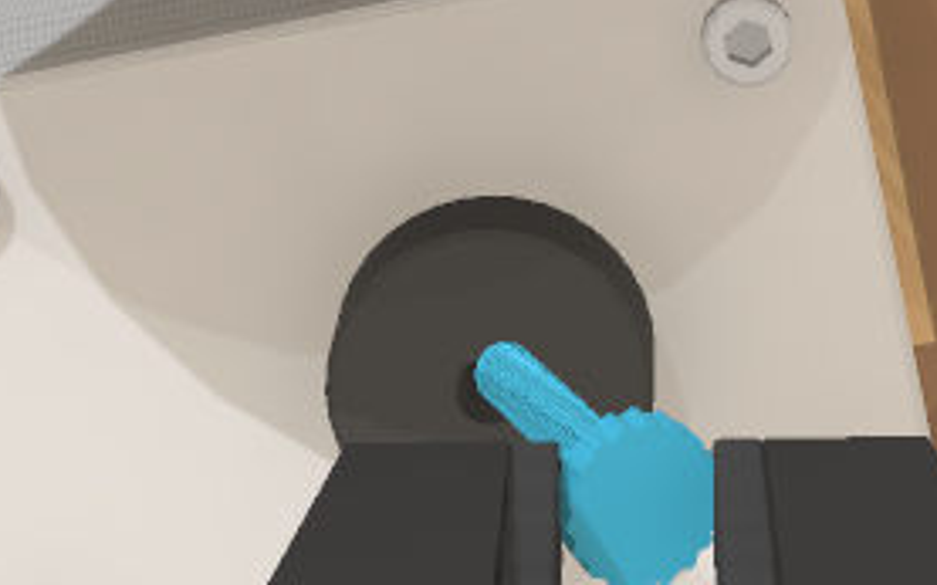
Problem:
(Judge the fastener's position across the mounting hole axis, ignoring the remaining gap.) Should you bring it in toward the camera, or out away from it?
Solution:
Out away from it
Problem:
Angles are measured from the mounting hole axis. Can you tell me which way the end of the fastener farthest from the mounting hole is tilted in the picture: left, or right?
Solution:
Right
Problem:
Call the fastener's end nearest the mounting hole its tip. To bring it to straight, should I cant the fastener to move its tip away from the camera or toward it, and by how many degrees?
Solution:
Tip toward the camera, 8°
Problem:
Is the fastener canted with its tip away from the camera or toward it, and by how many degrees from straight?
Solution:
Tip away from the camera, 8°
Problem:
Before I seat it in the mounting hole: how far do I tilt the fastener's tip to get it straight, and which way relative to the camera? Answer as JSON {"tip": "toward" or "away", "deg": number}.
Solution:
{"tip": "toward", "deg": 8}
